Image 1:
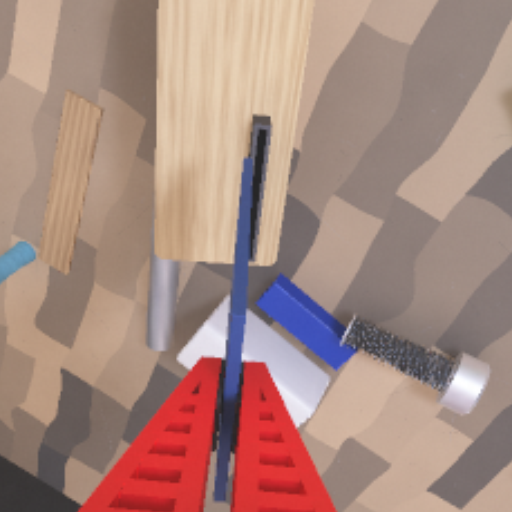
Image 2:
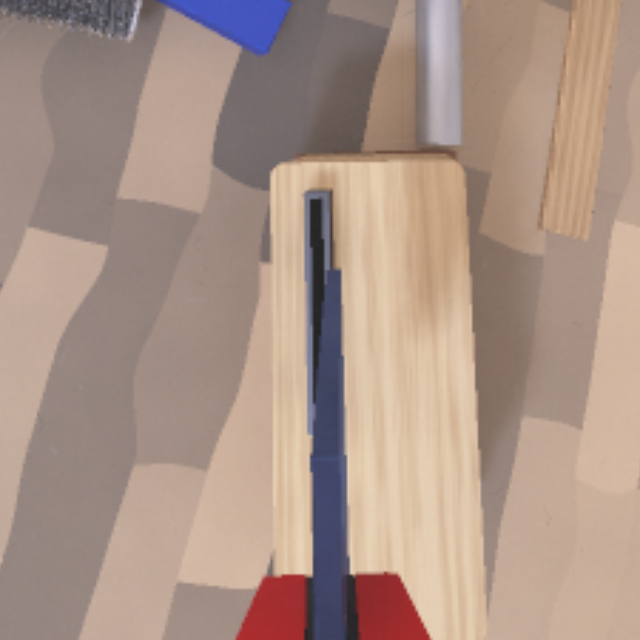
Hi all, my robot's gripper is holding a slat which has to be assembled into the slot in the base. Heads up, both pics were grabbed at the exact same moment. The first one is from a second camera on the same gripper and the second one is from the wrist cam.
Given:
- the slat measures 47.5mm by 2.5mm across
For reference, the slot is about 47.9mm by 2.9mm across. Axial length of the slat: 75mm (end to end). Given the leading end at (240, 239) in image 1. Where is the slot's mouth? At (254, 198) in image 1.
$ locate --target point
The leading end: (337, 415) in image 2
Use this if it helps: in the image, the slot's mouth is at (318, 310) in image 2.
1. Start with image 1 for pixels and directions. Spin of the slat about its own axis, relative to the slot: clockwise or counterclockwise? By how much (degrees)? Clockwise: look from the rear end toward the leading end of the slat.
0.1° counterclockwise
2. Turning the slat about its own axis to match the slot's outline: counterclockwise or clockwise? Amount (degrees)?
0.1° clockwise
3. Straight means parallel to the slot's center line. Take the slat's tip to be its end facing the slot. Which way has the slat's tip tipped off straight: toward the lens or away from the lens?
Away from the lens, by 3.3°.
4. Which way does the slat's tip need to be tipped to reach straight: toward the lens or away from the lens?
Toward the lens, by 3.3°.
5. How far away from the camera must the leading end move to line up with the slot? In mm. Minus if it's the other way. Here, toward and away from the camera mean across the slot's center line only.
9
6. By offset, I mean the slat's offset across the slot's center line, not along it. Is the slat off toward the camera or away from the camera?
toward the camera
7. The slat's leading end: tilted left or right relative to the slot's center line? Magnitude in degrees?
3.9° right
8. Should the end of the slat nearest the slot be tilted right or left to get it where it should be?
left
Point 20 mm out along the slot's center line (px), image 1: (258, 227)
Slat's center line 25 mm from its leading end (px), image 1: (237, 284)
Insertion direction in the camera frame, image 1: [-0.08, -0.63, 0.77]
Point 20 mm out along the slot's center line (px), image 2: (307, 332)
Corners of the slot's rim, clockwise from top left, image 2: (309, 198), (322, 198), (327, 428), (314, 428)
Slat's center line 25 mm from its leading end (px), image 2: (336, 484)
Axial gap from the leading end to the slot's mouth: 43 mm
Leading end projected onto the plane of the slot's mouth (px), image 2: (354, 349)
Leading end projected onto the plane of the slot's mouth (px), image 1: (234, 174)
